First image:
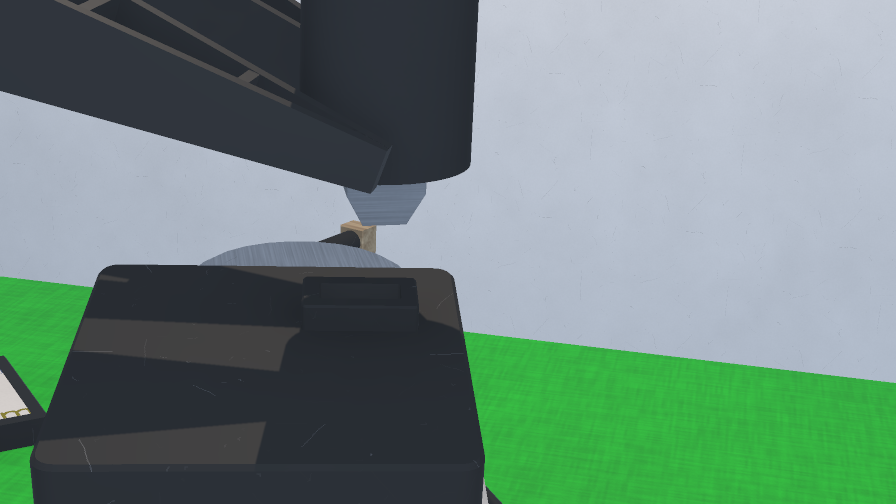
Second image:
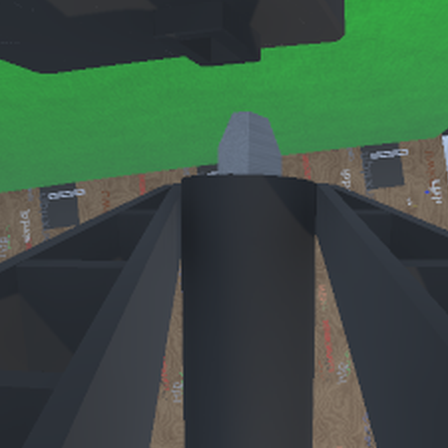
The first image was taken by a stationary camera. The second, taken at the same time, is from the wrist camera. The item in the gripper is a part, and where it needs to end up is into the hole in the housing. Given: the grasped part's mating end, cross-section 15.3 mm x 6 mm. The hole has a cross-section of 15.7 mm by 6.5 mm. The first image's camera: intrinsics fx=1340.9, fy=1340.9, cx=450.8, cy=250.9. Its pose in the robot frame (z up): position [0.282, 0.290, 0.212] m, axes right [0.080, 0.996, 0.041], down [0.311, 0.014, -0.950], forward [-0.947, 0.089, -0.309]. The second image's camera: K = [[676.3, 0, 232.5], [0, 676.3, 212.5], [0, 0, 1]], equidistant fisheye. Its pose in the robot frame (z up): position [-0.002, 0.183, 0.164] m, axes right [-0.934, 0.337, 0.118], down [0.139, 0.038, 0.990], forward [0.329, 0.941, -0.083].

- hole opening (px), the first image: (360, 291)
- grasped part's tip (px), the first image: (383, 221)
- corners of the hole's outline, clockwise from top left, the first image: (319, 283), (400, 284), (401, 299), (318, 298)
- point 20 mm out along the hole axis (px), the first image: (362, 195)
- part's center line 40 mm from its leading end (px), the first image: (389, 19)
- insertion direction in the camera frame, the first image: [-0.05, 0.91, 0.42]
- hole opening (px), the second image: (210, 50)
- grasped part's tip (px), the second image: (250, 115)
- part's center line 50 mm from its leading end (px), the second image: (250, 388)
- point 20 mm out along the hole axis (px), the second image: (210, 158)
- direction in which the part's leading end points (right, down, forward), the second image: [0.00, -1.00, 0.04]
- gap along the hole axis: 1.19 cm
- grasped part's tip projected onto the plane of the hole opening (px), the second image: (250, 53)
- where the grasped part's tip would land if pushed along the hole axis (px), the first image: (381, 277)
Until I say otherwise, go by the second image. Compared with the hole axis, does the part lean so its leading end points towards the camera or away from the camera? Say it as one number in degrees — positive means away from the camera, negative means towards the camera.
-0.1
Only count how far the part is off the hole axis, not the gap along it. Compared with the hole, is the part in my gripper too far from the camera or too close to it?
It's too far from the camera.
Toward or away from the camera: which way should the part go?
Toward the camera
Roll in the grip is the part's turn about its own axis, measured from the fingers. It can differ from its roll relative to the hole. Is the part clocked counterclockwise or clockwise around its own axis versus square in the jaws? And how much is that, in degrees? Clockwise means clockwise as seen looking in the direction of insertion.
counterclockwise, 26.7 degrees
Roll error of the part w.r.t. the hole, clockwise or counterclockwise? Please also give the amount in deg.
counterclockwise, 7.0 degrees
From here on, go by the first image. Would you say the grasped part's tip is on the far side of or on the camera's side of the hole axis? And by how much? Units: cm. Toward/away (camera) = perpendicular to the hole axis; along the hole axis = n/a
far side, 0.63 cm
